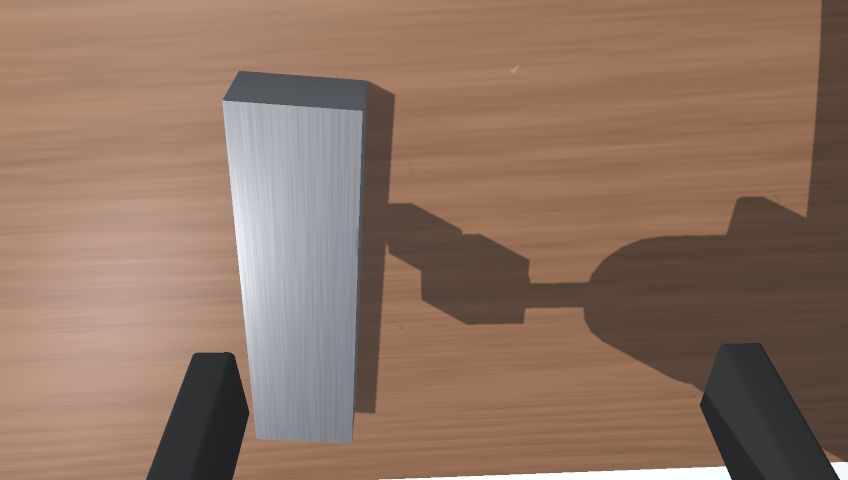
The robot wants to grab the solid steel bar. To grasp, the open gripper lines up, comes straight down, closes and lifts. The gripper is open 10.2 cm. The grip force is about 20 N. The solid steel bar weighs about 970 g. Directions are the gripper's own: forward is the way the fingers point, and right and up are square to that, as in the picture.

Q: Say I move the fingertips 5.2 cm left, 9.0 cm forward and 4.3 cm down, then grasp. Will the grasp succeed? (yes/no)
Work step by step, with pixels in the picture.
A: Open fingertips: (174, 278) and (452, 273)
Their height above the table: 0.4 cm
Way in: clear.
The fingers overlap it by 1.8 cm from their tips.
Width at the pads: 4.0 cm
Once gripped, the pads press on it about 5° from head-on.
Weight: about 970 g
Center of mass: (304, 285), 0.2 cm horizontally from the middle of where it's gripped
The pads can hold that.
Answer: yes

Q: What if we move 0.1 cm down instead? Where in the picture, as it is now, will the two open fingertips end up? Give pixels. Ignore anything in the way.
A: (243, 387) and (706, 380)

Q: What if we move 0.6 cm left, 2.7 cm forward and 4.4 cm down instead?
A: (269, 417) and (620, 411)

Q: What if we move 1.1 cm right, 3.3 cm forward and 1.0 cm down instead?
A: (315, 314) and (696, 308)

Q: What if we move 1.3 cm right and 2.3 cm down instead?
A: (315, 448) and (741, 440)

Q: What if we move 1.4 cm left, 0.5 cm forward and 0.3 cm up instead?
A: (183, 358) and (642, 350)

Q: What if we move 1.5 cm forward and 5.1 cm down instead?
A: (285, 467) and (647, 461)

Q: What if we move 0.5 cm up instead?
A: (238, 367) and (714, 358)

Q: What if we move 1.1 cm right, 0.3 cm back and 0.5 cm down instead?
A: (291, 406) and (755, 398)
